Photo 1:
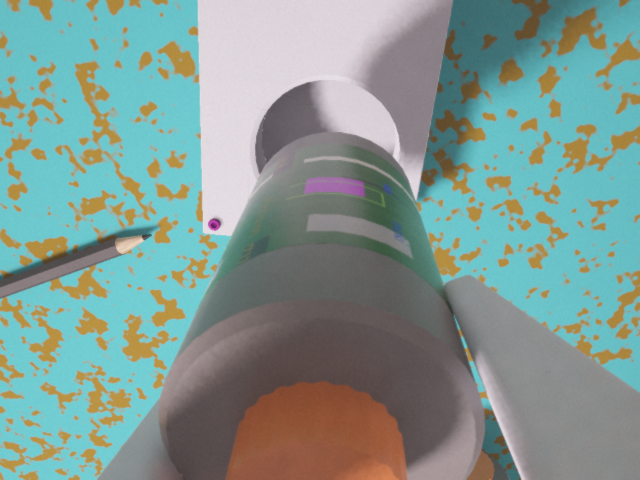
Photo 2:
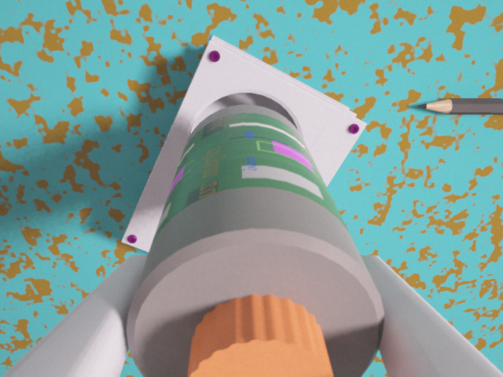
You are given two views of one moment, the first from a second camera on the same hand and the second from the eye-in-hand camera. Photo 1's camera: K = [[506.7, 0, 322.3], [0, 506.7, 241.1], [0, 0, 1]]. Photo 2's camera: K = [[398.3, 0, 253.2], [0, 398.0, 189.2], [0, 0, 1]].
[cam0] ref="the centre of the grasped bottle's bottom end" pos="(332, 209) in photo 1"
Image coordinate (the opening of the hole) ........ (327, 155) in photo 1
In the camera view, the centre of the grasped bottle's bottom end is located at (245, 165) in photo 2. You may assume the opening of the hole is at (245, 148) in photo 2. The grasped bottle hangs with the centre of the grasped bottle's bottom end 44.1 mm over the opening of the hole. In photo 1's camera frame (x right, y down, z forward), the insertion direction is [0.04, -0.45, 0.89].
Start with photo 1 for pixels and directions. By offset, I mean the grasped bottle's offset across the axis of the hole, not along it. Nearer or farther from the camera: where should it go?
nearer
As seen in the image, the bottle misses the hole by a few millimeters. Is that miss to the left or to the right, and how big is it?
To the right, 3.8 mm
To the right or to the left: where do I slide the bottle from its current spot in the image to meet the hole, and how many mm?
To the left, 3.8 mm
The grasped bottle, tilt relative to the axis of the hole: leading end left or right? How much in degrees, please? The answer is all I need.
right, 0.3°
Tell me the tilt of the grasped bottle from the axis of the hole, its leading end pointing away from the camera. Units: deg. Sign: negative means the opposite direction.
0.3
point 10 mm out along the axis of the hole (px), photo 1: (326, 162)
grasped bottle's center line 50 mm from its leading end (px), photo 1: (328, 281)
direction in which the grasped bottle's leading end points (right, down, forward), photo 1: [0.04, -0.44, 0.89]
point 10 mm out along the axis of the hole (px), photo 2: (245, 154)
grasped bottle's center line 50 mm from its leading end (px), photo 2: (249, 220)
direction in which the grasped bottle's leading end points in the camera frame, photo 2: [-0.04, -0.43, 0.90]
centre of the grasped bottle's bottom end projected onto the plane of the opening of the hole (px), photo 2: (243, 136)
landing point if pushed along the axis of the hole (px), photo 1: (334, 169)
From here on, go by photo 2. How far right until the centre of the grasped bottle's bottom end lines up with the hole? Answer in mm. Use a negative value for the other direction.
0.3
